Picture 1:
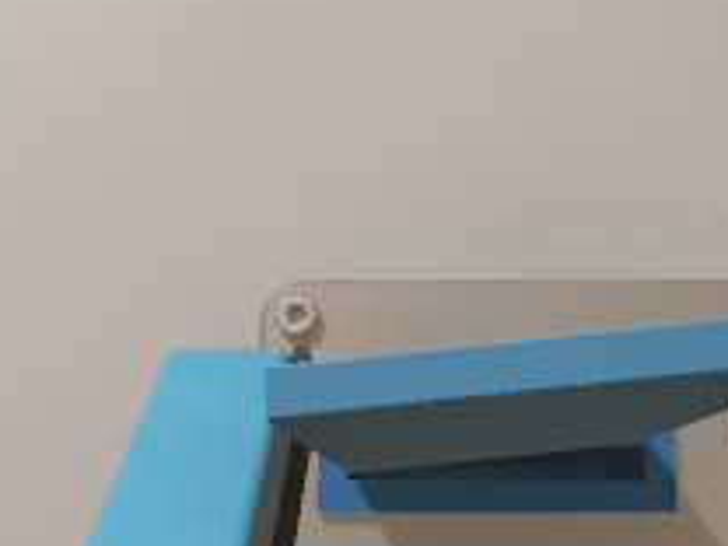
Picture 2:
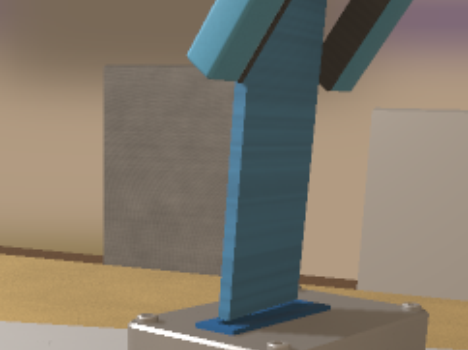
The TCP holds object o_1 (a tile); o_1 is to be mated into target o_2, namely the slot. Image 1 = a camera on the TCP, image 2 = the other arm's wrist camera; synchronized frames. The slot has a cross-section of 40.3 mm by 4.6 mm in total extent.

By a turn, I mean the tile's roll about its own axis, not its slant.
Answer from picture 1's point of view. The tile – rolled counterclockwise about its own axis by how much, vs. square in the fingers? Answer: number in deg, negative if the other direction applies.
6

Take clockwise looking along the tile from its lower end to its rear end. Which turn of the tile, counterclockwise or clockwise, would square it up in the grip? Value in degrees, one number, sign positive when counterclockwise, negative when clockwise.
6
